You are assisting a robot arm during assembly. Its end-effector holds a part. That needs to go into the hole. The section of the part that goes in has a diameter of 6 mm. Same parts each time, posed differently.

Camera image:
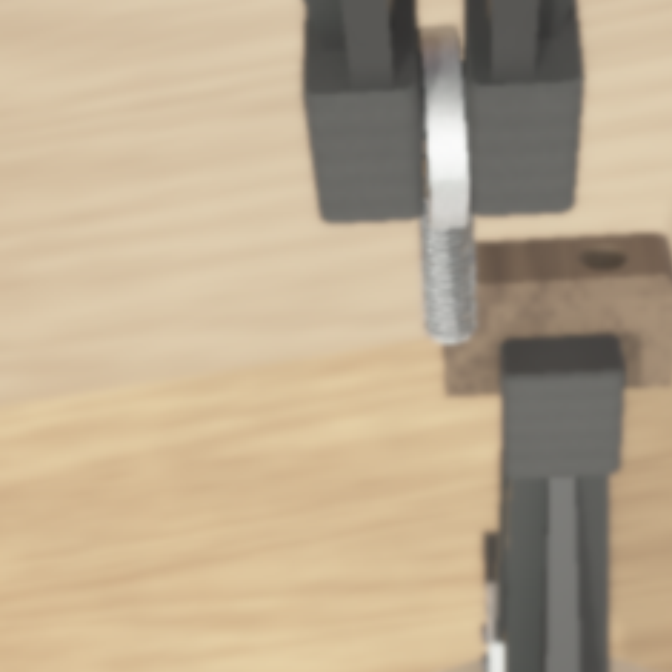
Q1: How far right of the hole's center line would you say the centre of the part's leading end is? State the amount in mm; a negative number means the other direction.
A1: -18.2
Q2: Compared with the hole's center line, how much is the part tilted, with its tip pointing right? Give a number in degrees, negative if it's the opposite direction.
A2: -1
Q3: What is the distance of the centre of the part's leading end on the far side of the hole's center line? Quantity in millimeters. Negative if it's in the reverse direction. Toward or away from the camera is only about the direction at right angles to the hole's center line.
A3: -28.6
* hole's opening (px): (603, 257)
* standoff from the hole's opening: 9.0 mm

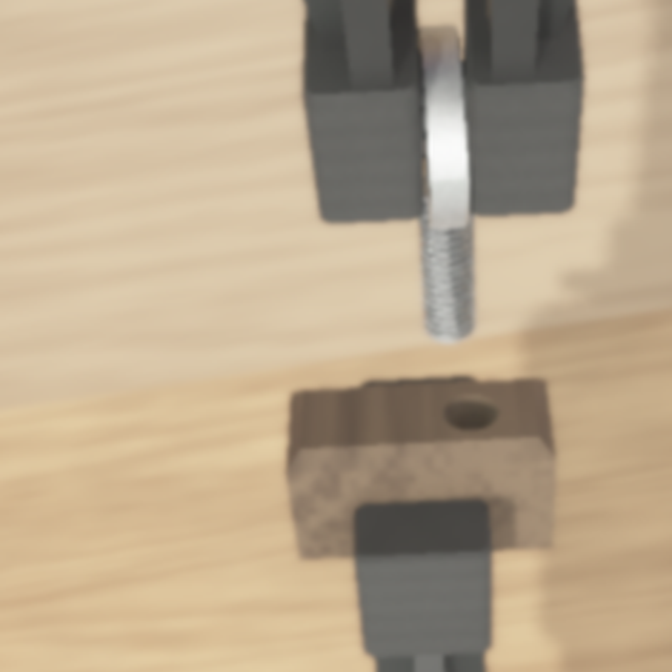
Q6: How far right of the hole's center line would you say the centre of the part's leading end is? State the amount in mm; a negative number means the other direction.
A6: -2.1
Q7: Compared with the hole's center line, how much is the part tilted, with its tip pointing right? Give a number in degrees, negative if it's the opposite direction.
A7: 0
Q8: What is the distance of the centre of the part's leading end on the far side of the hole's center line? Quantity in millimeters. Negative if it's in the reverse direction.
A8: 3.8
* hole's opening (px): (470, 412)
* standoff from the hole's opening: 8.9 mm

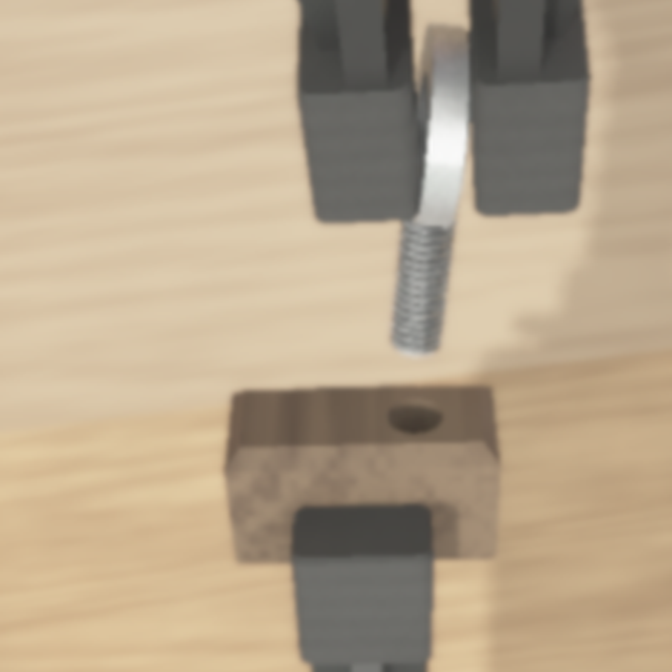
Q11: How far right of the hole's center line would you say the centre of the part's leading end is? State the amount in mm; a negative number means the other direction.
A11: 0.0
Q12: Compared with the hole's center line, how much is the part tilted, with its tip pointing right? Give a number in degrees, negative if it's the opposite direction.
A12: -6
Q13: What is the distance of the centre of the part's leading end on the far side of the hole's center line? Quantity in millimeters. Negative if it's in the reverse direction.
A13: 3.0
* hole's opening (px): (415, 416)
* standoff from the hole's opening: 7.5 mm

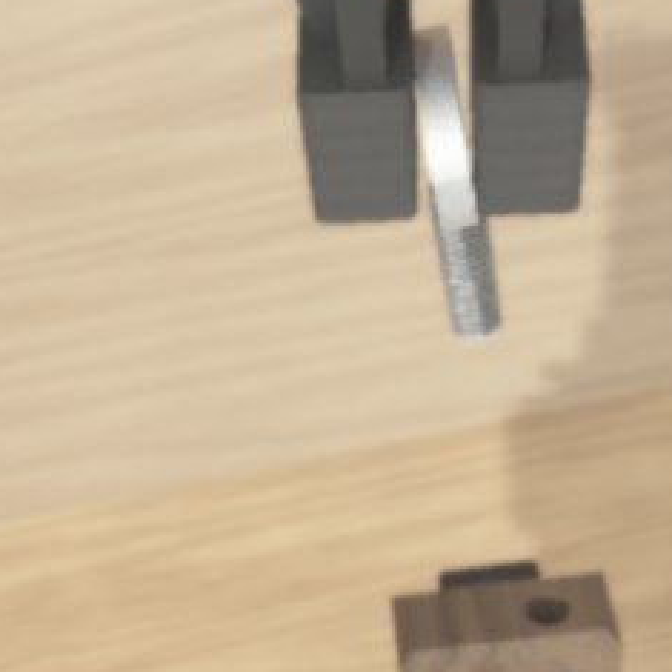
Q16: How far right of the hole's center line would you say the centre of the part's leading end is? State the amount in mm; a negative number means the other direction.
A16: -8.1
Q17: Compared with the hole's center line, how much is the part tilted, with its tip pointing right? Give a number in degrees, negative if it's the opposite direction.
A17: 6
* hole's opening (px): (547, 608)
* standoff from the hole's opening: 48.0 mm
